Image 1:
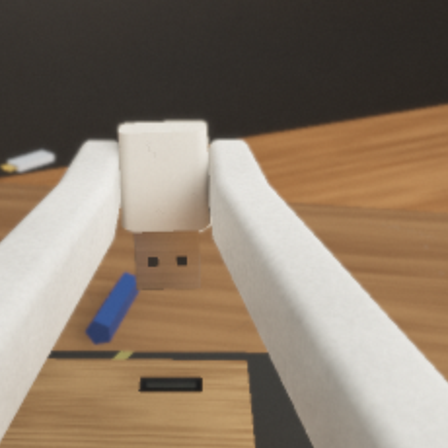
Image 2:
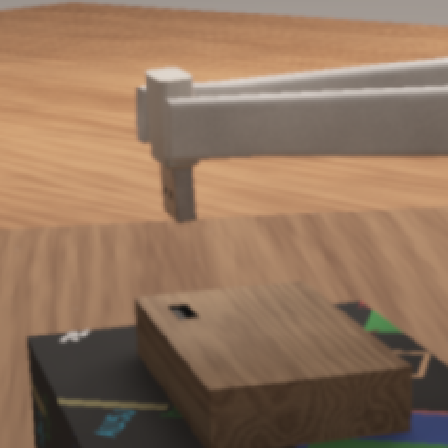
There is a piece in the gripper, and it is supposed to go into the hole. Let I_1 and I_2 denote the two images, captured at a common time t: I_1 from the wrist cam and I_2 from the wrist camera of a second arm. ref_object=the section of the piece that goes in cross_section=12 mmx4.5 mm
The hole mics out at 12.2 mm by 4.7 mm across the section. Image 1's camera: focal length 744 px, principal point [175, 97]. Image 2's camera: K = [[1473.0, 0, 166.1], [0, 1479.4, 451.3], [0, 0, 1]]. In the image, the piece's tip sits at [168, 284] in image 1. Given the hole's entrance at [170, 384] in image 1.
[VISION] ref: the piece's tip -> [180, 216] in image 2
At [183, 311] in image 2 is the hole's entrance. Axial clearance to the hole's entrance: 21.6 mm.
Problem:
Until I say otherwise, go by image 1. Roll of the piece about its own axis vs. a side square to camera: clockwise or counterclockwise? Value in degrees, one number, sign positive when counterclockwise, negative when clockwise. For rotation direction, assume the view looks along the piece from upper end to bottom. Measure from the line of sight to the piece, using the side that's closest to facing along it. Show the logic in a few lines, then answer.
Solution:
Across its bottom, its midline runs from [136, 285] to [200, 283]
Square to the camera, that would run from [136, 286] to [200, 283]
So it's rolled about 2° clockwise
So: -2
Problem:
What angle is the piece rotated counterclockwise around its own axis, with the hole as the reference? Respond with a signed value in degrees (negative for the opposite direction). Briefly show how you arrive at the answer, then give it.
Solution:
Across its bottom, its midline runs from [136, 285] to [200, 283]
Matched to the hole, that would run from [136, 285] to [200, 284]
So it's rolled about 2° counterclockwise
So: 2
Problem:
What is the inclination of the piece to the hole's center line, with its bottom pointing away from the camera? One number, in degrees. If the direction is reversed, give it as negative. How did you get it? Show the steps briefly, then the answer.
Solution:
If it were straight, the piece would be seen about 61° from end-on
It's seen about 64° from end-on
Its upper end leans 64 - 61 = 3° away from the camera, so its bottom points toward the camera
So: -3
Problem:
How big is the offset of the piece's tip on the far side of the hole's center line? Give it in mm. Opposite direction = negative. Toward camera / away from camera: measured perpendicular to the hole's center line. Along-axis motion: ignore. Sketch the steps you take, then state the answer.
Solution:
Image 1: bottom at [168, 284], hole at [170, 384]
Image 2: bottom at [180, 216], hole at [183, 311]
Let g be the gap along the axis, d the offset away from image 1's camera, and s the offset to the right in image 1
s ≈ 0.0 mm
In image 1 it looks 17.5 mm out along the axis: 0.81 g + 0.59 d = 17.5
In image 2 it looks 0.1 mm across the axis (right is positive): -0.96 d - 0.28 s = 0.1
Solving: g = 21.7 mm, d = -0.1 mm
So: -0.1
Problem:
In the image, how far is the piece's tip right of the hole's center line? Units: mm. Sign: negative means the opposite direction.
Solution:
0.0
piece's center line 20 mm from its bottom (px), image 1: [164, 182]
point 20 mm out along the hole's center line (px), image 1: [169, 292]
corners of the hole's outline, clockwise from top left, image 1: [140, 376], [202, 377], [202, 392], [138, 391]
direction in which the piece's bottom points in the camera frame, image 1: [0.03, 0.98, 0.21]
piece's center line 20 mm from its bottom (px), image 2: [172, 124]
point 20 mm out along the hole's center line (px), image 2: [180, 223]
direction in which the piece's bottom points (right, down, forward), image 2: [0.08, 0.91, 0.40]
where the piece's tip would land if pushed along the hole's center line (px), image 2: [183, 311]
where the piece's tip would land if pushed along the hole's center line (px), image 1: [170, 384]
